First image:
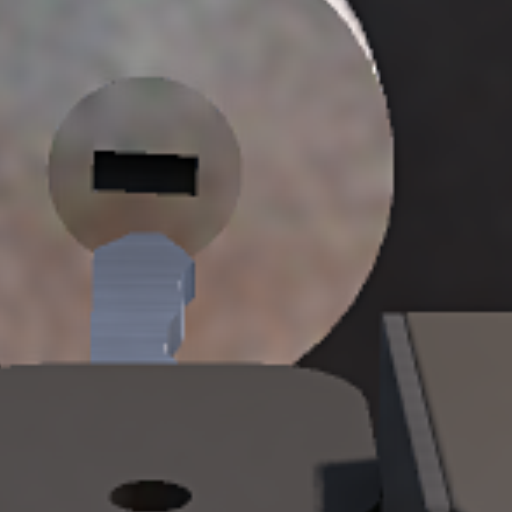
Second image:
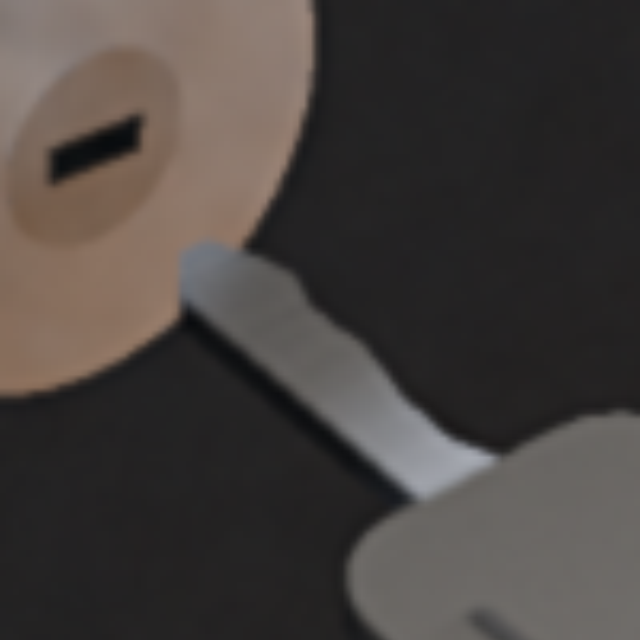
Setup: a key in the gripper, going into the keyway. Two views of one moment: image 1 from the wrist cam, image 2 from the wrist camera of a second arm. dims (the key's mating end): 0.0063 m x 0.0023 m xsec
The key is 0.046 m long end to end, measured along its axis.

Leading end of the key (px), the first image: (146, 251)
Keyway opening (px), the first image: (145, 173)
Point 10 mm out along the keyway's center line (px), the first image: (144, 214)
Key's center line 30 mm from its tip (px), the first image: (148, 437)
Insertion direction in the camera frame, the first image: [0.00, -0.33, 0.94]
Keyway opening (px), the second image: (94, 149)
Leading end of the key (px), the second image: (192, 261)
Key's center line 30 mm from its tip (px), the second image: (556, 566)
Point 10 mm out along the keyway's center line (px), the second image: (203, 232)
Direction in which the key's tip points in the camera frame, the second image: [-0.57, -0.62, 0.55]
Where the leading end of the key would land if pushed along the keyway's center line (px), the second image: (96, 186)
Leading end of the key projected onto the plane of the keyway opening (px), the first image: (146, 212)

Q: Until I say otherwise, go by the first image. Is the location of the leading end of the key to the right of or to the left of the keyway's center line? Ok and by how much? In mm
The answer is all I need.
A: Right, 0.1 mm

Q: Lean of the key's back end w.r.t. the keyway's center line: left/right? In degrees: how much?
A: Right, 0.3°

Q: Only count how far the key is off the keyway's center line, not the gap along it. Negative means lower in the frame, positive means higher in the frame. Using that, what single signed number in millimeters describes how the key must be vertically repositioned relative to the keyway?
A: +2.6 mm

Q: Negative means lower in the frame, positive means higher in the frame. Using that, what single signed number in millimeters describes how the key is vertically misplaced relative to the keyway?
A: -2.6 mm

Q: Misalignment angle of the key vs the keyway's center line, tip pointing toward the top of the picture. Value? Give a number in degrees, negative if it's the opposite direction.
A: 2.9

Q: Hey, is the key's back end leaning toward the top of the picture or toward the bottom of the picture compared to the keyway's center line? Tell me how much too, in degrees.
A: Down, 2.9°

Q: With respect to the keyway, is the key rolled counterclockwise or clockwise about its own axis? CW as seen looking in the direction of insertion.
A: Counterclockwise
